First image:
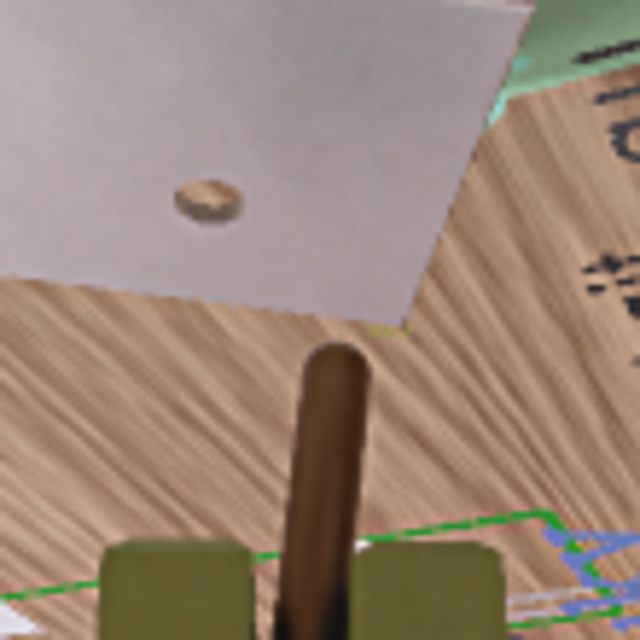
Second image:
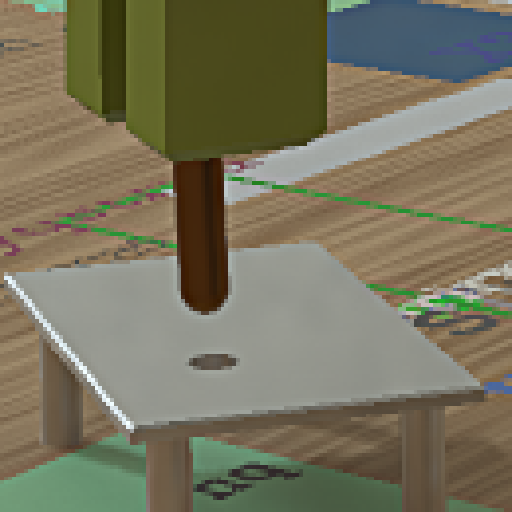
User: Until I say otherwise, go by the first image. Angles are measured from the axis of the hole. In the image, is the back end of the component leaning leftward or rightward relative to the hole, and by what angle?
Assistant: Leftward, 3°
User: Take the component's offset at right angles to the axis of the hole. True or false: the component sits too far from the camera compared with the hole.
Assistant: True
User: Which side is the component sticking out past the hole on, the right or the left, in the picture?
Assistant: right
